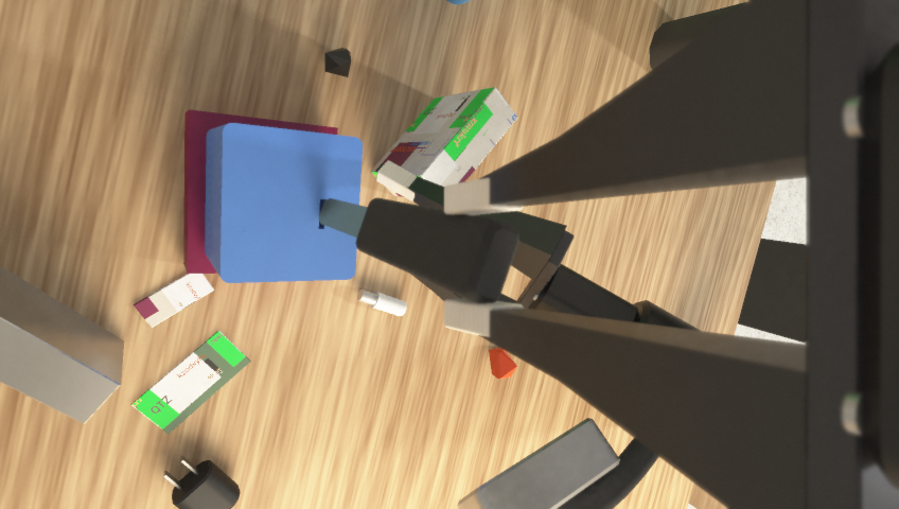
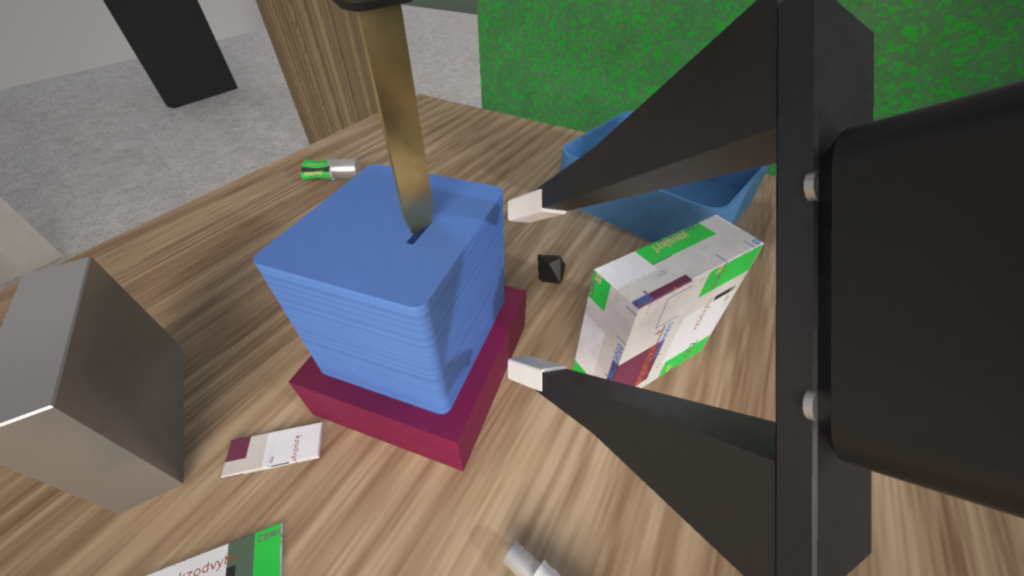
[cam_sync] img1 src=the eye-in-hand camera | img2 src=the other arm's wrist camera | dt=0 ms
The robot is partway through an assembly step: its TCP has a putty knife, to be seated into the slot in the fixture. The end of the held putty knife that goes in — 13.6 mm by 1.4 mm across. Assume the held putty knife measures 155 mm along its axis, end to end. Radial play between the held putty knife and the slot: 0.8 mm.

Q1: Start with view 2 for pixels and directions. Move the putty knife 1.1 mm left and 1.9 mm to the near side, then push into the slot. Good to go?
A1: Not yet. Roll the putty knife 16.8° counterclockwise, as seen from its tail end. Then make that move, and push it straight in.
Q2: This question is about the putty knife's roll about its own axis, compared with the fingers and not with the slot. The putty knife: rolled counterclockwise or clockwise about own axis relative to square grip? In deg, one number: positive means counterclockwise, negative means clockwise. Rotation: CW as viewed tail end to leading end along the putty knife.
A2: -16.8
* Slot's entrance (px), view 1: x=322, y=214
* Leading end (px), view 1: x=322, y=209
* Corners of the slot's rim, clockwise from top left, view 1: x=320, y=199, x=325, y=199, x=324, y=228, x=318, y=228
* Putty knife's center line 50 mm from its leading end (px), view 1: x=356, y=220
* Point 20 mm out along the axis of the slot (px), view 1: x=334, y=218
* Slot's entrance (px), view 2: x=419, y=231
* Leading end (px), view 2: x=421, y=228
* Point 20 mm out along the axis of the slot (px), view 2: x=410, y=184
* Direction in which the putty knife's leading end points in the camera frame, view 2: [-0.01, 0.71, 0.71]
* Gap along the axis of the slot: 0.2 mm
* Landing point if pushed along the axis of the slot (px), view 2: x=422, y=228
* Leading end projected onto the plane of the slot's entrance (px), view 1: x=322, y=209
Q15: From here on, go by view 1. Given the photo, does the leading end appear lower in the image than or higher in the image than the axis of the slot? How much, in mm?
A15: Higher, 2.0 mm
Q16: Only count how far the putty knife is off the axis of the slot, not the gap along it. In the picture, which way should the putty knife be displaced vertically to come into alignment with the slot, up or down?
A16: Down
